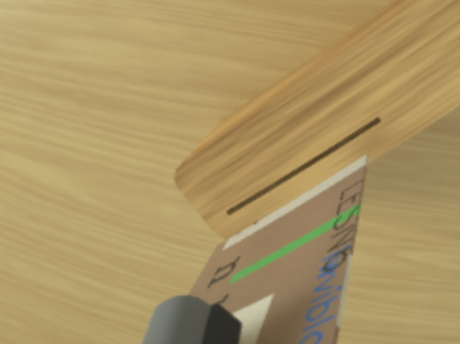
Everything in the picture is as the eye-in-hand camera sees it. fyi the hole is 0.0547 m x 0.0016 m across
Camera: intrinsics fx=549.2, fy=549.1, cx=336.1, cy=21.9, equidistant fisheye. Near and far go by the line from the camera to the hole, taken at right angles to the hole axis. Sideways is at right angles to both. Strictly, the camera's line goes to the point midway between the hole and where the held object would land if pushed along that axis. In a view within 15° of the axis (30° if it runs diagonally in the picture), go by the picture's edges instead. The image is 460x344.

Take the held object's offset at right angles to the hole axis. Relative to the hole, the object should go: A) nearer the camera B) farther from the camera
A
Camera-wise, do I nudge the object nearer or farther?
nearer
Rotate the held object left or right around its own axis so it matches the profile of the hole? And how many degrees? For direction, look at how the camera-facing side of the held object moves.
Right, 1 degree
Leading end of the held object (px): [287, 205]
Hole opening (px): [298, 170]
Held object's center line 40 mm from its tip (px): [250, 292]
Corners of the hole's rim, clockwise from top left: [227, 210], [375, 118], [379, 122], [230, 214]
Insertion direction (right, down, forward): [0.12, -0.17, 0.98]
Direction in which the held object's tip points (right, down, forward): [0.12, -0.17, 0.98]
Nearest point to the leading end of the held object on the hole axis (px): [294, 180]
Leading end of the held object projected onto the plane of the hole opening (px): [292, 194]
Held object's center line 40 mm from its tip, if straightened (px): [250, 292]
